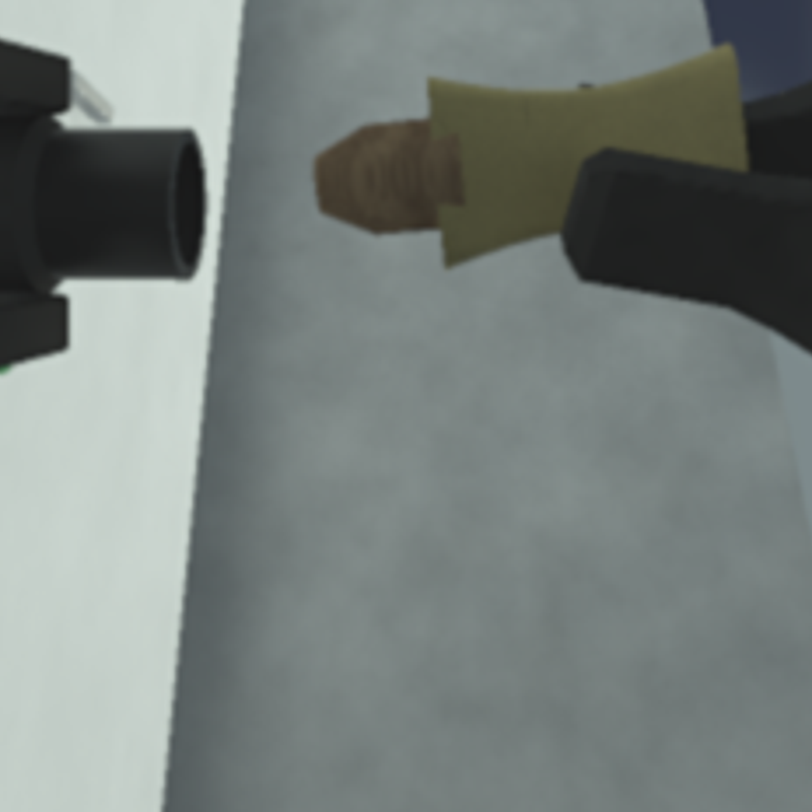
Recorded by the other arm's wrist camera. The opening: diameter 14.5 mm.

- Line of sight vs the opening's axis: 76°
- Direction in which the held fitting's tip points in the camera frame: [-0.99, 0.09, 0.12]
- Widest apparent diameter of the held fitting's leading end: 59 px
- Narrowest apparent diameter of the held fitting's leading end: 9 px
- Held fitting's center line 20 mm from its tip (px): (489, 168)
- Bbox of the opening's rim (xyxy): [173, 141, 204, 267]
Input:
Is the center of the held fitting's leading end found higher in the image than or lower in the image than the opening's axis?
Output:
Higher
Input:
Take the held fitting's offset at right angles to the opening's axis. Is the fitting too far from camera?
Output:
Yes
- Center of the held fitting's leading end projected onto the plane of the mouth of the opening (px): (199, 184)
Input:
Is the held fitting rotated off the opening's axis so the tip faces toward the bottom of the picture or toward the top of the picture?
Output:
Down
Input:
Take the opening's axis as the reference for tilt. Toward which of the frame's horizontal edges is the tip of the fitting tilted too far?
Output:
Toward the bottom edge
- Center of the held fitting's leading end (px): (318, 184)
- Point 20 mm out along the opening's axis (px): (364, 204)
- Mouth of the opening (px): (190, 204)
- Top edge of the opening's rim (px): (190, 141)
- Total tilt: 6°
